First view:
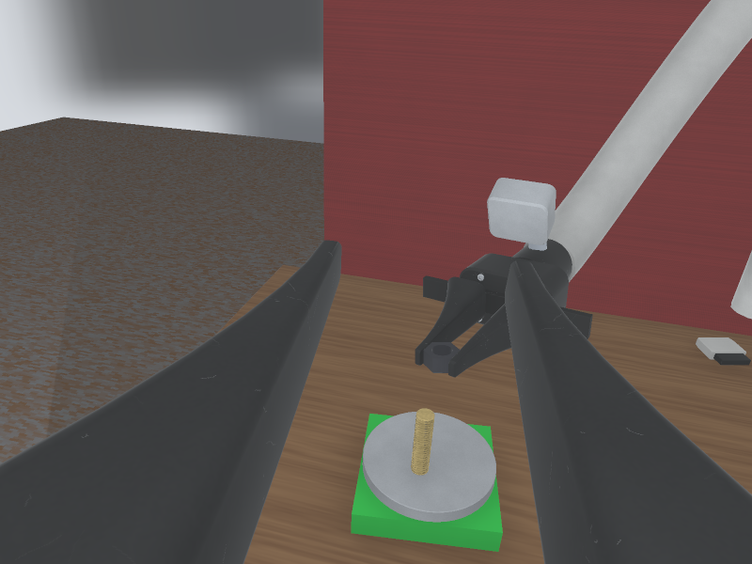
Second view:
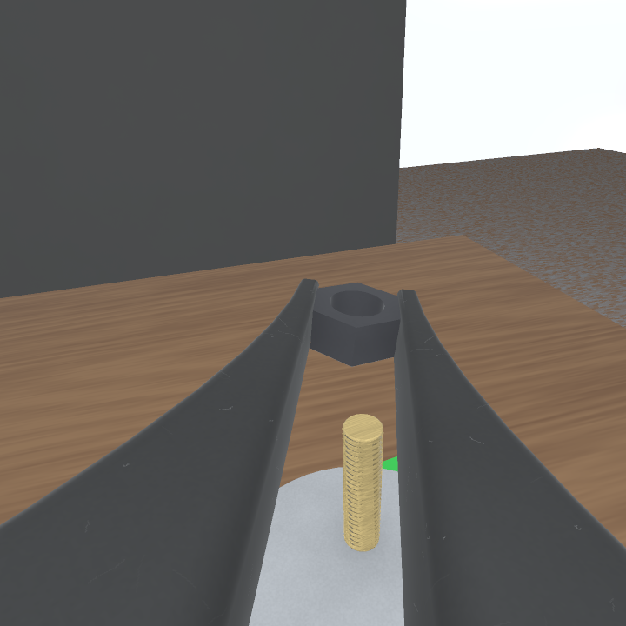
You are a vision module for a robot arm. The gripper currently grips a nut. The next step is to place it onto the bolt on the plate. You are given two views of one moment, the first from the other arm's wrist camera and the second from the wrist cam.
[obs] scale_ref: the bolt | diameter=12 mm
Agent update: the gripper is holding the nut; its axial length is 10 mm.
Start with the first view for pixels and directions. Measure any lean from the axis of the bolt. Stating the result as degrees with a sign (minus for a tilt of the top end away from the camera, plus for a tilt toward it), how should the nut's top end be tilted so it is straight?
+3°

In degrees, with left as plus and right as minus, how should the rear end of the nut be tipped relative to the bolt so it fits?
-5°

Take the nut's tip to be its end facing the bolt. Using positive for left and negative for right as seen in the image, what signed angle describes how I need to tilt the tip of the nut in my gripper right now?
5°

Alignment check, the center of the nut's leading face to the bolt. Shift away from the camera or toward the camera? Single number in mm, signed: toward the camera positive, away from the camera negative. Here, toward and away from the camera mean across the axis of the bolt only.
7.1

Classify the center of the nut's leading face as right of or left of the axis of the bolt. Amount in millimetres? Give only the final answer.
right, 6.4 mm

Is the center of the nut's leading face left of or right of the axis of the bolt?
right

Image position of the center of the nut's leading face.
(441, 364)

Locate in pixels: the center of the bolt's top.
(425, 414)

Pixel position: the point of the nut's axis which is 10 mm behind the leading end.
(441, 350)

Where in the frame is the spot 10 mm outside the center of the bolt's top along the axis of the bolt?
(426, 401)

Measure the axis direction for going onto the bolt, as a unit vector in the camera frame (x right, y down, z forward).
[-0.04, 0.89, 0.46]

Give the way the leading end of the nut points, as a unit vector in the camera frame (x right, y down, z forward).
[0.04, 0.92, 0.40]

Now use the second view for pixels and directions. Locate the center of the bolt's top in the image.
(362, 426)

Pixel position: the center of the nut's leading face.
(352, 340)

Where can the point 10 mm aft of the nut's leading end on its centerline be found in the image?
(356, 303)

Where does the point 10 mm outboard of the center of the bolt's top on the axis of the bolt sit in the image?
(363, 398)

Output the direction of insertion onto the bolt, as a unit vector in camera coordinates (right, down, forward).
[0.04, 0.88, 0.47]

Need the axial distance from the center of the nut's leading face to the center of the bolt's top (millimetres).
34.2 mm

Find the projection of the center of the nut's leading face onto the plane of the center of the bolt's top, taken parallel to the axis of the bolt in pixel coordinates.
(352, 448)

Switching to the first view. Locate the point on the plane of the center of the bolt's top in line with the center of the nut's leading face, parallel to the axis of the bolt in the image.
(436, 408)

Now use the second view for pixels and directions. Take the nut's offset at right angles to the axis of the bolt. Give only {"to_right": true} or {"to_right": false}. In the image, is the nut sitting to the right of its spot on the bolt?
{"to_right": false}
